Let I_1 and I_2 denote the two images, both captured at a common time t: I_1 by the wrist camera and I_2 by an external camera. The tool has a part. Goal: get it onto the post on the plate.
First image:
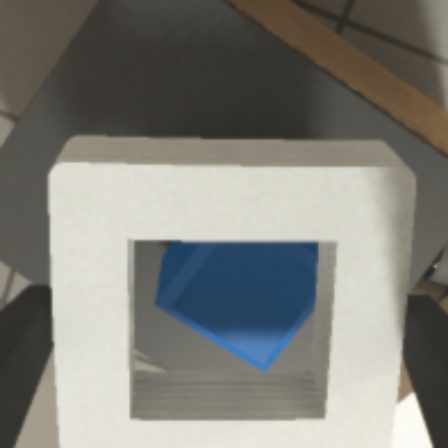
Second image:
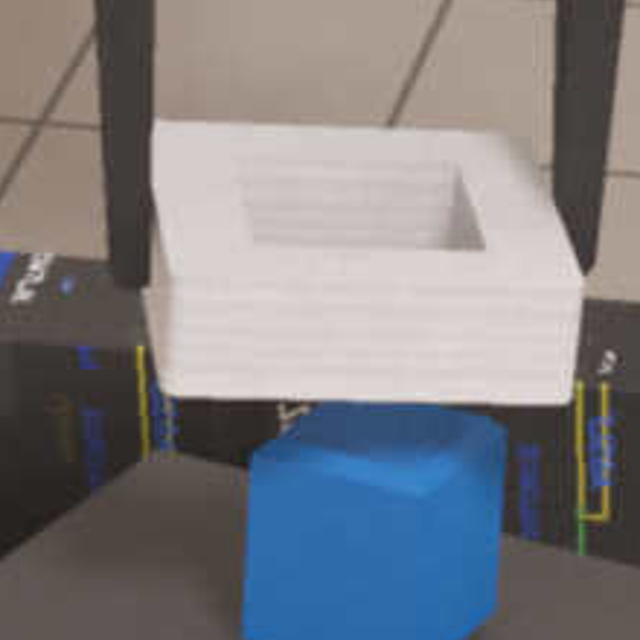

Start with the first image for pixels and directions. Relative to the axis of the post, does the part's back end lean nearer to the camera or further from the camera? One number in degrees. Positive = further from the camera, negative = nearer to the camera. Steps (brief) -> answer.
If it were straight, the part would be seen about 22° from end-on
It's seen about 24° from end-on
Its back end leans 24 - 22 = 2° further from the camera, so its leading end points nearer to the camera
=> 2
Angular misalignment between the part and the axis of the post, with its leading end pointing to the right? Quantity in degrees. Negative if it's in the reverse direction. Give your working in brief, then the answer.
Leading end at [225, 292]
10 mm back along its center line: [228, 319]
If it were straight, that would be at [226, 318]
The difference has a component of 2.1 px to the right
At about 6.92 px/mm, that's 2.1 / 6.92 = 0.3 mm
Its back end leans asin(0.3 / 10) = 2° that way, so its leading end points to the left
=> -2
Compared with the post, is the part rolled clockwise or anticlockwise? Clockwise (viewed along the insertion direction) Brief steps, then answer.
Across its leading end, its midline runs from [66, 288] to [381, 290]
Matched to the post, that would run from [91, 207] to [350, 366]
So it's rolled about 33° anticlockwise
=> Anticlockwise
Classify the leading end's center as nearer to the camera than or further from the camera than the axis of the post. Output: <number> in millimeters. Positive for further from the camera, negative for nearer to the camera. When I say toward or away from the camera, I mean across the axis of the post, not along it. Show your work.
The first image: leading end at [225, 292], post at [249, 294]
The second image: leading end at [346, 317], post at [381, 427]
Let g be the gap along the axis, d the offset away from the first image's camera, and s the offset to the right in the first image
s ≈ -3.8 mm
In the first image it looks -0.6 mm out along the axis: 0.38 g + 0.92 d + 0.03 s = -0.6
In the second image it looks 13.3 mm out along the axis: 0.91 g - 0.39 d + 0.09 s = 13.3
Solving: g = 12.5 mm, d = -5.7 mm
=> -5.7
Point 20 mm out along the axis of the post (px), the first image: [254, 343]
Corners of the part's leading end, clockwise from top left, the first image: [63, 134], [392, 139], [369, 422], [72, 422]
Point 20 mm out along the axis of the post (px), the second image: [390, 277]
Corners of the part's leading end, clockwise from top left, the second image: [131, 232], [516, 243], [573, 406], [161, 397]
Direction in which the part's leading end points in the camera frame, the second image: [-0.12, 0.94, 0.33]
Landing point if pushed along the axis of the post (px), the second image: [341, 409]
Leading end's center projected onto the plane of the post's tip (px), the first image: [224, 264]
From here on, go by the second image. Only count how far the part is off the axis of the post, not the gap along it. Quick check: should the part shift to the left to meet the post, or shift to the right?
It should shift to the right.
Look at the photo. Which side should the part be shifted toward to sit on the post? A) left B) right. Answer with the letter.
B
